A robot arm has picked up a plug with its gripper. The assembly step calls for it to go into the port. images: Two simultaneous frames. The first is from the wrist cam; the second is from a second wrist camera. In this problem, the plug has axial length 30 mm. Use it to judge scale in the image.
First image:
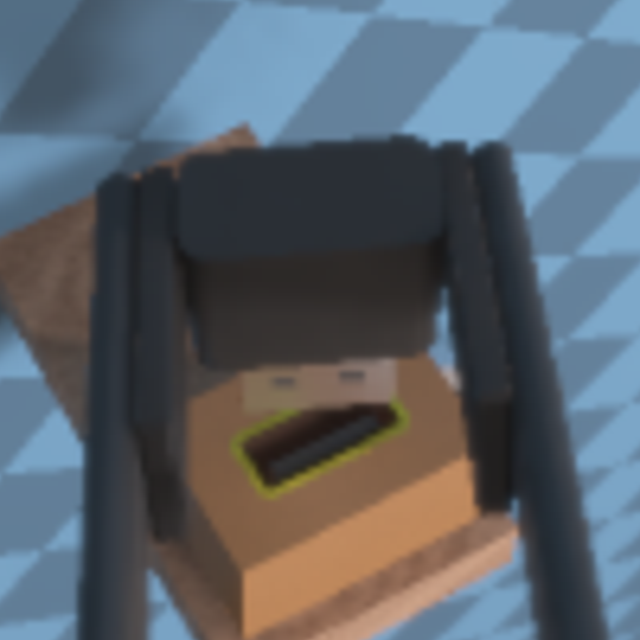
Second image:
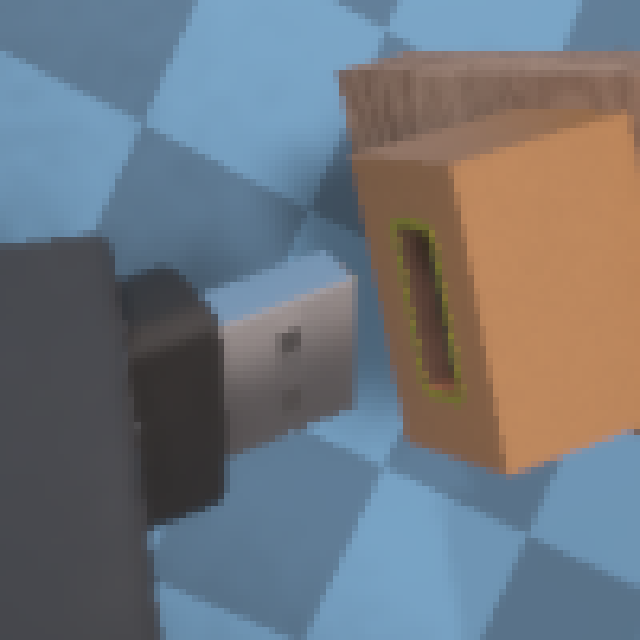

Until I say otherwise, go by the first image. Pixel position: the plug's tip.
[317, 382]
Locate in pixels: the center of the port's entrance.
[320, 432]
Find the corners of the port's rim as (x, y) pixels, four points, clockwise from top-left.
[237, 442], [371, 374], [403, 422], [267, 492]
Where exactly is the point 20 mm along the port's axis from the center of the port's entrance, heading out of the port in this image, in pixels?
[324, 315]
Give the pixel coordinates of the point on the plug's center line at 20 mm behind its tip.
[312, 267]
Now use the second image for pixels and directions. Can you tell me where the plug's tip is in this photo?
[341, 329]
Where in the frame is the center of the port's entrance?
[427, 310]
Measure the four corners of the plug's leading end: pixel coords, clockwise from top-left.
[324, 246], [358, 277], [358, 409], [326, 378]
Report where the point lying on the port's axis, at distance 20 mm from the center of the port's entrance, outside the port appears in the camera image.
[184, 387]
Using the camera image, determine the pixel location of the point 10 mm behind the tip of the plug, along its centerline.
[223, 374]
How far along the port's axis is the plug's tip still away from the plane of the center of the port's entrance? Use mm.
6.6 mm
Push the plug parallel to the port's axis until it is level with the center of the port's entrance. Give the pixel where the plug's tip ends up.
[418, 305]
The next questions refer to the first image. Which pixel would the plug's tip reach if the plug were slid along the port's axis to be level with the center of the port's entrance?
[315, 418]
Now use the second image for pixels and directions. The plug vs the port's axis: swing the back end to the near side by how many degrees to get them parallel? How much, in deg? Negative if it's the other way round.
-0.8
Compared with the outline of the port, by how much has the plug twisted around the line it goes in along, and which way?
Clockwise, 25.6°.
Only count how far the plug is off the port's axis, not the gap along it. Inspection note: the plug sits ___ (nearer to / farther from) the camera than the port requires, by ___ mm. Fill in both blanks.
Farther from, 1.2 mm
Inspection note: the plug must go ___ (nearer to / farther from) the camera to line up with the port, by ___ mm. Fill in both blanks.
Nearer to, 1.2 mm
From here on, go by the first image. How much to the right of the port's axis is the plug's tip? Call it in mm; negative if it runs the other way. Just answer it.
-0.4
